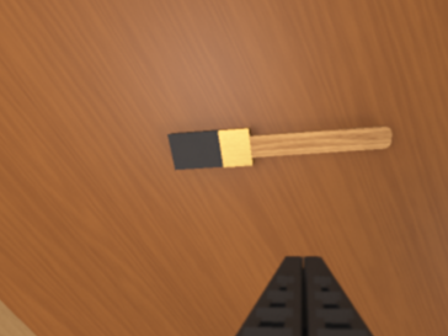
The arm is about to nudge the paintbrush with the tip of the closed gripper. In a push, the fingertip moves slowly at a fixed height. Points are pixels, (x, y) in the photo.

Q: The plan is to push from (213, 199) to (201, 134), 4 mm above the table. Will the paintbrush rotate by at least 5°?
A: Yes.
